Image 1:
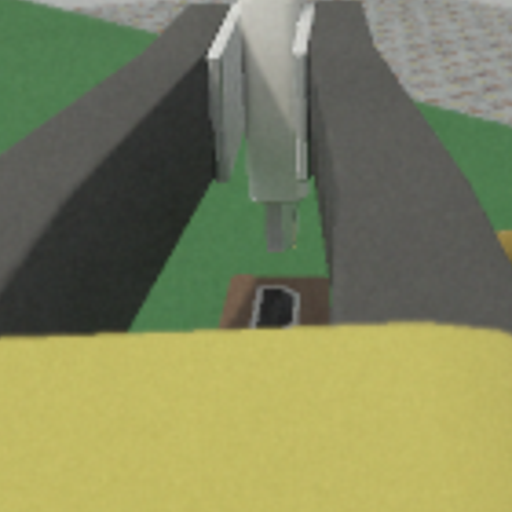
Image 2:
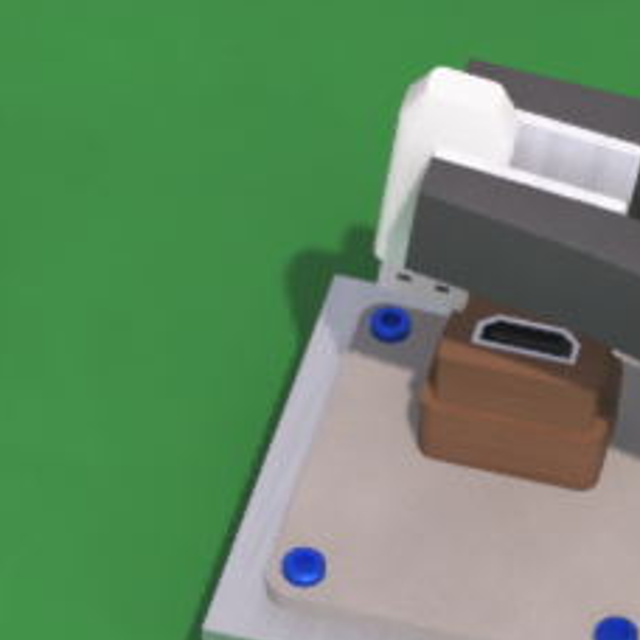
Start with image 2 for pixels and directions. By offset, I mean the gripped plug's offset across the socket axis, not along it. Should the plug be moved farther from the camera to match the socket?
No
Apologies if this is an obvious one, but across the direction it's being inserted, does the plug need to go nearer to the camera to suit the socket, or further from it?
nearer
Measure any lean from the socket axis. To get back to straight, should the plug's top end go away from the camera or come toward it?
Away
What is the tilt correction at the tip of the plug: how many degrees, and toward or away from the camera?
5° toward the camera
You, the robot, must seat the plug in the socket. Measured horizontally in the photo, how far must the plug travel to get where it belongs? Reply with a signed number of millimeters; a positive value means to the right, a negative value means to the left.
+16.8 mm
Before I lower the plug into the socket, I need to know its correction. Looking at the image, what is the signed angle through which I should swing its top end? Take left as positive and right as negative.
5°
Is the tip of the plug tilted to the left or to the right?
The tip is tilted to the left.
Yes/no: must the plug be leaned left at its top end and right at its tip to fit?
yes
